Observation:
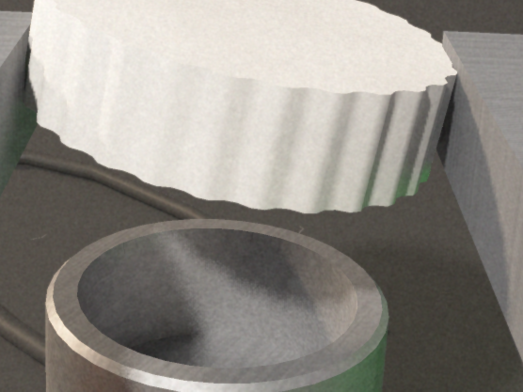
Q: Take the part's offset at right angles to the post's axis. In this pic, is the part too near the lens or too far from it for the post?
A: Too far

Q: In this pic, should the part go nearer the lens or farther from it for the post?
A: Nearer

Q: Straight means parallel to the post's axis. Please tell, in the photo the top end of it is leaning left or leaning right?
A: right

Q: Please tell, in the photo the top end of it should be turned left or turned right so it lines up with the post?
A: left
